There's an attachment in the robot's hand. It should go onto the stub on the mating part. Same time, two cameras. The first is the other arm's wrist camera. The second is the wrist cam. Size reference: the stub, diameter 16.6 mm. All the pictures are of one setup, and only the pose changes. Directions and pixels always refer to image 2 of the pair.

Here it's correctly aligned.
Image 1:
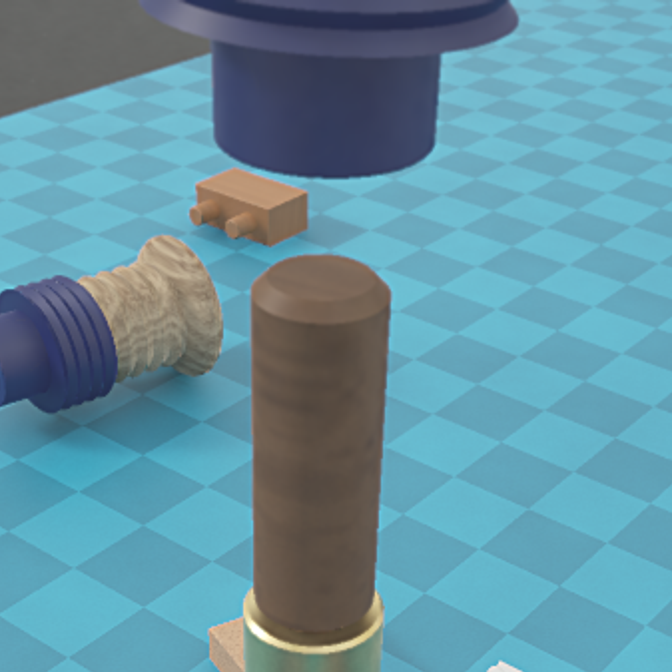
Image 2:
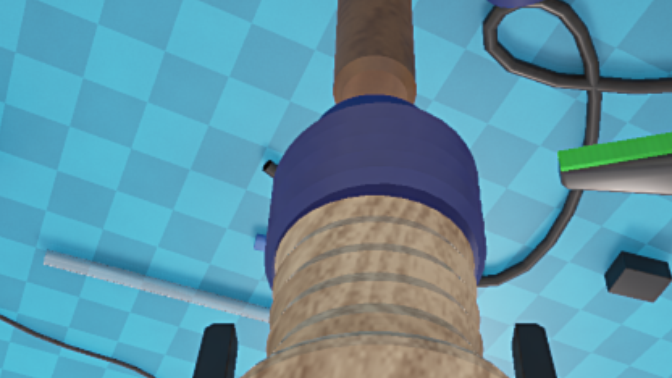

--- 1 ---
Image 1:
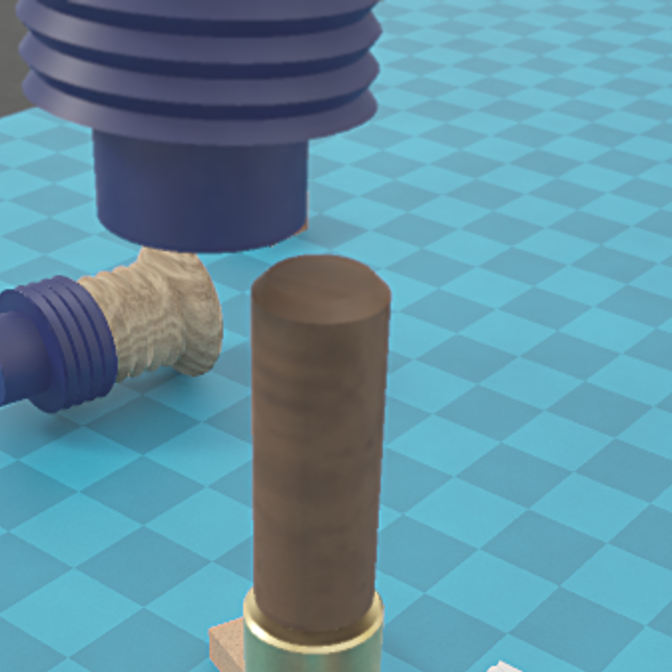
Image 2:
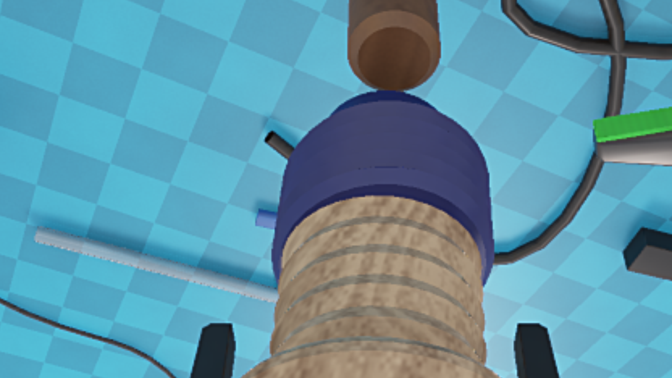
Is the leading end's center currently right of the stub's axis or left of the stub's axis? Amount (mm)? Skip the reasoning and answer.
left, 2 mm
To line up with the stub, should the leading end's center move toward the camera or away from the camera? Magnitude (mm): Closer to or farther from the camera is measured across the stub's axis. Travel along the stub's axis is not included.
toward, 15 mm
